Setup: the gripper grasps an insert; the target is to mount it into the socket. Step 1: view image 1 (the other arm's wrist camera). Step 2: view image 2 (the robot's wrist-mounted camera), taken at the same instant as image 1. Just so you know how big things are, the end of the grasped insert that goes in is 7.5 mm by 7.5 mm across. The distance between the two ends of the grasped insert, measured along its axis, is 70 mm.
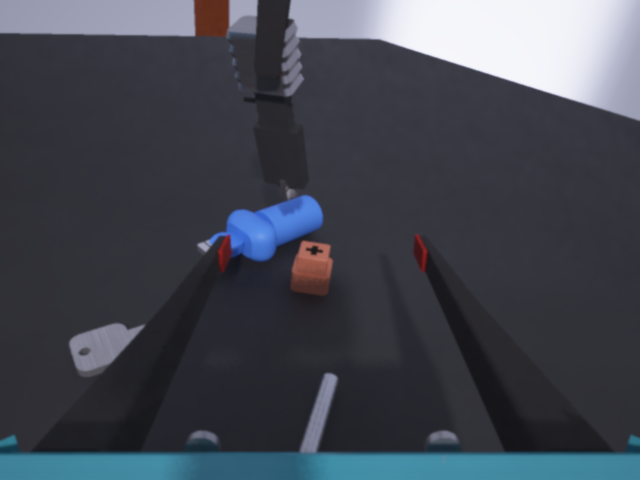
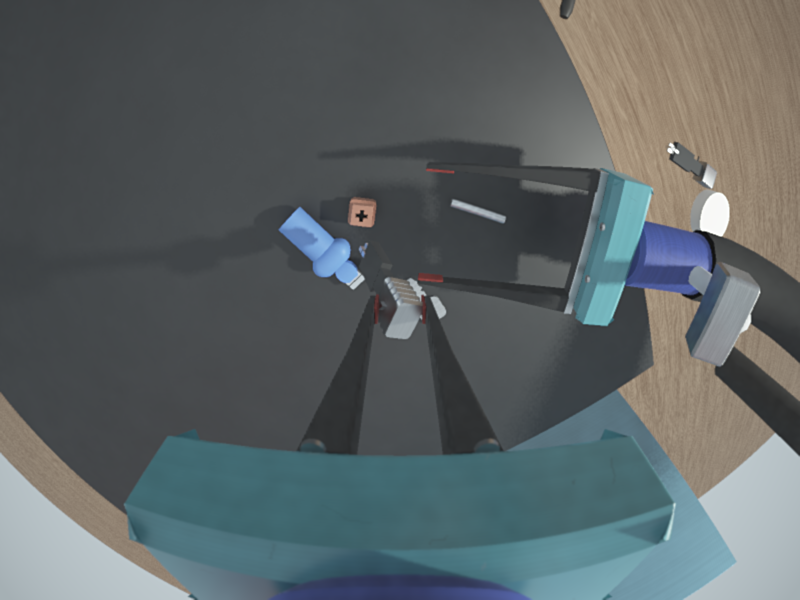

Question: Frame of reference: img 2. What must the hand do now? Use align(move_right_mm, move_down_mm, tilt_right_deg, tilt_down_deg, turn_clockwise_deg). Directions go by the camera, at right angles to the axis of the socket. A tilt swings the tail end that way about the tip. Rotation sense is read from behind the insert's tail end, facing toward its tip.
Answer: align(-2.7, -13.6, -15, -10, -13)

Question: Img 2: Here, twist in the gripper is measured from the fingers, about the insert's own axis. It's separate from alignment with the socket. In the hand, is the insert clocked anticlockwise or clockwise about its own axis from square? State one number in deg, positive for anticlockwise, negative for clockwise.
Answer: -24

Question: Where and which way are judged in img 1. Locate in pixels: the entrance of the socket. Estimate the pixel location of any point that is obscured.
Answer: (314, 250)

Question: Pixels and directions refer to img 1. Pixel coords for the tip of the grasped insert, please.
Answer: (289, 195)

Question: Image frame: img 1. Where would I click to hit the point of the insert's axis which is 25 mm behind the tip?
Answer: (281, 146)

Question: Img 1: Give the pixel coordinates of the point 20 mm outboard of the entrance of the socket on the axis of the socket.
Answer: (318, 212)

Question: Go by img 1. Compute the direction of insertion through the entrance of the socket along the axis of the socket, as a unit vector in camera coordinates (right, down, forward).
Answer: [-0.11, 0.84, 0.53]

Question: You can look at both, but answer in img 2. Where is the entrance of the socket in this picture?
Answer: (361, 216)

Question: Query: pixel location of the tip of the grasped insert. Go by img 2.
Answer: (365, 248)

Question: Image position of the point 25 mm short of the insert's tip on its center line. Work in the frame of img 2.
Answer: (376, 269)

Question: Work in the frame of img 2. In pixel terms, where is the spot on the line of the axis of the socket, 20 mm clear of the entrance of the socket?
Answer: (360, 222)

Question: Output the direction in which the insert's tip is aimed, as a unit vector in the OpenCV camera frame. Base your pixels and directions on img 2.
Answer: [-0.32, -0.56, 0.76]

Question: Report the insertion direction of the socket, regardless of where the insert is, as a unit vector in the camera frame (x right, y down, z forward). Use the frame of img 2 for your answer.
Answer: [-0.07, -0.43, 0.90]

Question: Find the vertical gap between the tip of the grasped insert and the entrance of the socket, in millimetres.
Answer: 28

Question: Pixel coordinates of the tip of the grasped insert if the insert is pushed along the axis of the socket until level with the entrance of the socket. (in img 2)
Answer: (366, 235)

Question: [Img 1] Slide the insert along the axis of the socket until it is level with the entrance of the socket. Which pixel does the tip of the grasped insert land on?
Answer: (284, 251)

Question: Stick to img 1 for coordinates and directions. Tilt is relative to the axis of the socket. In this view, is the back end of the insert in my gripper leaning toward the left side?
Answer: Yes

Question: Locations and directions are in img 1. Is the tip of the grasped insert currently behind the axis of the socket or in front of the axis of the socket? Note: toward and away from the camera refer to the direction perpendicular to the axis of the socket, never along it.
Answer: in front

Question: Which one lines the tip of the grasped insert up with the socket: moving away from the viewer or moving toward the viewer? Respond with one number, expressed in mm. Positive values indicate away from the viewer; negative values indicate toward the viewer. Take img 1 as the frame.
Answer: 3
